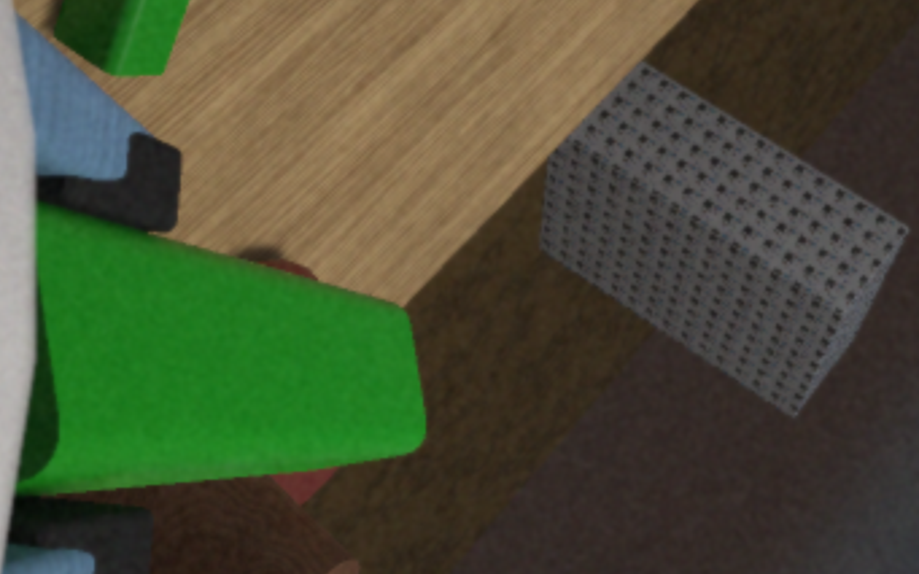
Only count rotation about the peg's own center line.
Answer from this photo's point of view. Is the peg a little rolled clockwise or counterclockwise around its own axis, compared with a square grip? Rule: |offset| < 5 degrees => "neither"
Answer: counterclockwise
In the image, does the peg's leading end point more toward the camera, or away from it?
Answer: away
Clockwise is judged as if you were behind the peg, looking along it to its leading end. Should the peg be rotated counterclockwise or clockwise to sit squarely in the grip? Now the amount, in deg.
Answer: clockwise, 14 degrees
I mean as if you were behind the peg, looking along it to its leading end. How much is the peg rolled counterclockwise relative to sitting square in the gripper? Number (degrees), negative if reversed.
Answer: 14
